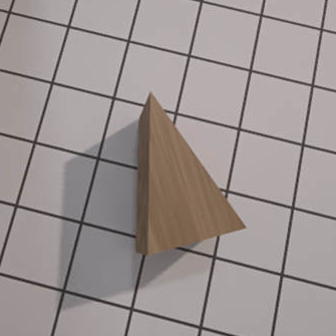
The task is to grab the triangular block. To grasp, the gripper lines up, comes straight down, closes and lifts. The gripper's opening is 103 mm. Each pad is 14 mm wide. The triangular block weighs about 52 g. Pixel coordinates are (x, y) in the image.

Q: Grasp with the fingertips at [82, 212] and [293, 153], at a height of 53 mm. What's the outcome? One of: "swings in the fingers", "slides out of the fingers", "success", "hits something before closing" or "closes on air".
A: closes on air
